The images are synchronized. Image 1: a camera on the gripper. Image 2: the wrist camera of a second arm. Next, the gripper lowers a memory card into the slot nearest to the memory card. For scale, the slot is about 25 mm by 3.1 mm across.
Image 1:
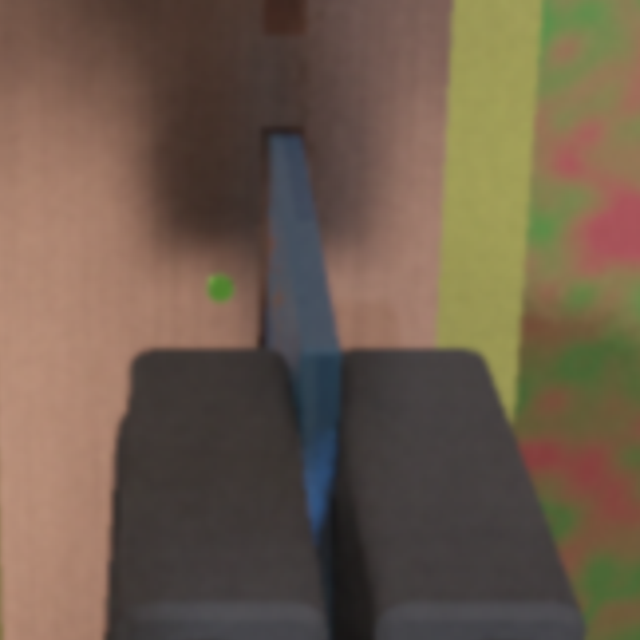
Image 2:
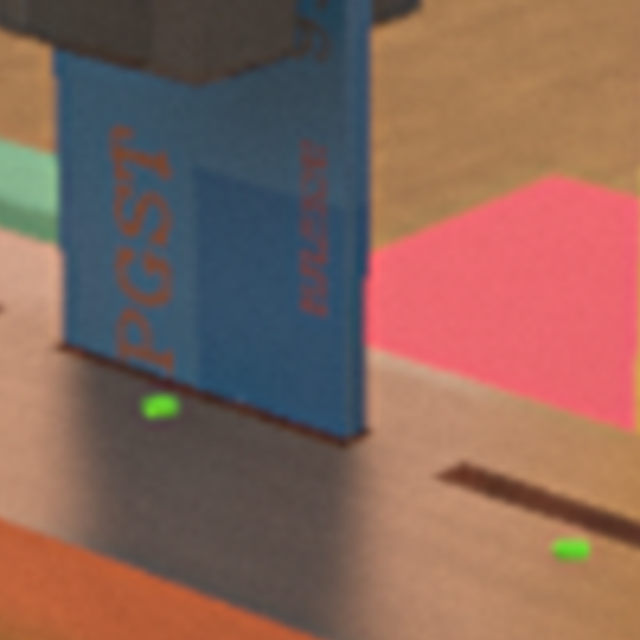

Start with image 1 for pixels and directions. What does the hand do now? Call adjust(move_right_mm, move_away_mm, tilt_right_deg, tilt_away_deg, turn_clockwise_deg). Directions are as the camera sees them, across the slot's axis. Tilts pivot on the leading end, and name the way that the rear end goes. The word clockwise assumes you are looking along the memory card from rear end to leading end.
adjust(-0.2, -0.2, 0, 0, 0)
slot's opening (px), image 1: [279, 287]
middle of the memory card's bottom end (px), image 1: [282, 290]
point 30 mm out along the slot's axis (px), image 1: [313, 522]
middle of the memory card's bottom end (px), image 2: [211, 385]
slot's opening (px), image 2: [208, 388]
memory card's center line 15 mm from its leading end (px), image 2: [207, 162]
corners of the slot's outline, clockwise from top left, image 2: [47, 346], [82, 332], [376, 432], [344, 448]
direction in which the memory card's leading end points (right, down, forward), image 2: [-0.05, 0.94, 0.34]
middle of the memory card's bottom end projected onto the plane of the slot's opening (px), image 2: [211, 388]
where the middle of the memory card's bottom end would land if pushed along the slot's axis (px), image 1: [282, 289]
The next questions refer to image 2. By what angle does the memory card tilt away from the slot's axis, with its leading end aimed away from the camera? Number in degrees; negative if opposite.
0
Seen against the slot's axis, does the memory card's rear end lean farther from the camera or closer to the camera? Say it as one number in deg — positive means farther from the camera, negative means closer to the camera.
0
